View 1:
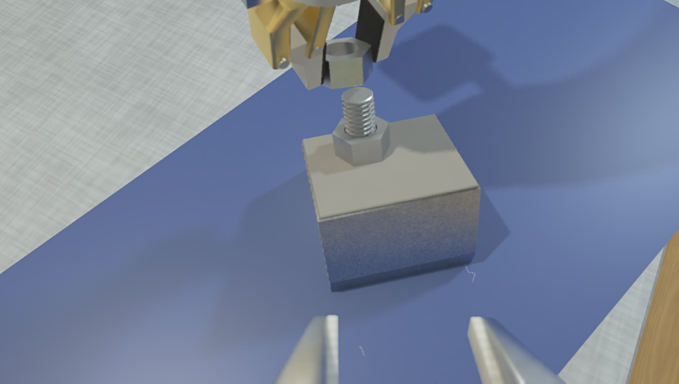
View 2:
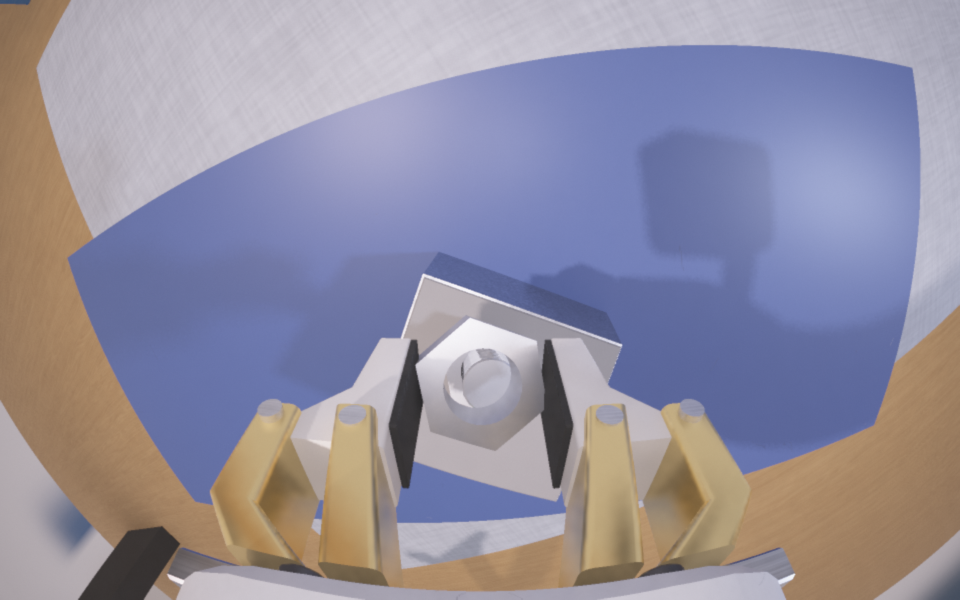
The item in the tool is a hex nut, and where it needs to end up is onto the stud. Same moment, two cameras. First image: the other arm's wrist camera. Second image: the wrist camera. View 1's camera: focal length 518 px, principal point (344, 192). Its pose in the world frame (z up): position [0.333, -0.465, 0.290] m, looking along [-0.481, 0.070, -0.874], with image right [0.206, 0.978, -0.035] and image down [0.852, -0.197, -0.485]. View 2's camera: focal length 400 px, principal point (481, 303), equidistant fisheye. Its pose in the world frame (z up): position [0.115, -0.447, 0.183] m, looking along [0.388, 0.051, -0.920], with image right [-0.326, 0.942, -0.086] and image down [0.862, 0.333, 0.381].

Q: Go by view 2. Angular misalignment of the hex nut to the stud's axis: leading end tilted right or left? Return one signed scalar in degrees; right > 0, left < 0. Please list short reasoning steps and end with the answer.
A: Leading end at (476, 374)
10 mm back along its center line: (481, 383)
If it were straight, that would be at (478, 384)
The difference has a component of 3.0 px right
At about 4.59 px/mm, that's 3.0 / 4.59 = 0.7 mm
Its back end leans asin(0.7 / 10) = 4° that way, so its leading end points left
So: -4
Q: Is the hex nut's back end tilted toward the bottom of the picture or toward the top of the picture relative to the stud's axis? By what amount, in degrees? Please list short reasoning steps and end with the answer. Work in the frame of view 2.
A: Leading end at (476, 374)
10 mm back along its center line: (481, 383)
If it were straight, that would be at (478, 384)
The difference has a component of 1.0 px toward the top of the picture
At about 4.43 px/mm, that's 1.0 / 4.43 = 0.2 mm
Its back end leans asin(0.2 / 10) = 1° that way, so its leading end points toward the bottom of the picture
So: Up, 1°
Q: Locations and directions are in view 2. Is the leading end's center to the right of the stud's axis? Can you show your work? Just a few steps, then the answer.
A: Leading end at (476, 374), stud at (491, 386)
Gap along the axis ≈ 9.0 mm
Pushed straight on, it lands at (476, 367)
Its miss has a component of 15.3 px left
Scale that way ≈ 3.76 px/mm
Offset = 15.3 / 3.76 = 4.1 mm
So: No
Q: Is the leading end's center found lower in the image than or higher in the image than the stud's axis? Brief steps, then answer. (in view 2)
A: Leading end at (476, 374), stud at (491, 386)
Gap along the axis ≈ 9.0 mm
Pushed straight on, it lands at (476, 367)
Its miss has a component of 19.3 px toward the top of the picture
Scale that way ≈ 3.65 px/mm
Offset = 19.3 / 3.65 = 5.3 mm
So: Higher
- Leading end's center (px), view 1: (342, 76)
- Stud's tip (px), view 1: (357, 94)
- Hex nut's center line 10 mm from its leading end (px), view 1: (341, 56)
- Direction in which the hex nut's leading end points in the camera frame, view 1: [0.06, 0.80, 0.60]
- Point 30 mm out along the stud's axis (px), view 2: (501, 424)
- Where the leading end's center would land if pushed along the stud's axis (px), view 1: (344, 93)
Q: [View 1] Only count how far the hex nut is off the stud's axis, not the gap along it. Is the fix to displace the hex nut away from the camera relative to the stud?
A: No
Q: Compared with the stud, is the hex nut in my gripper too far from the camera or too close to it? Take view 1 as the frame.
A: It's too far from the camera.
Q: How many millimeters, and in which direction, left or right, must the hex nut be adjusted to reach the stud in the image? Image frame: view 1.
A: 6.0 mm, right
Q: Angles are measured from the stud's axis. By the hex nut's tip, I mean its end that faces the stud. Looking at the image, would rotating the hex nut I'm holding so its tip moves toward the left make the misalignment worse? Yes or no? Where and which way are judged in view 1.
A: Yes
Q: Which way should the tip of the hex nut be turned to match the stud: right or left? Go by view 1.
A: Right
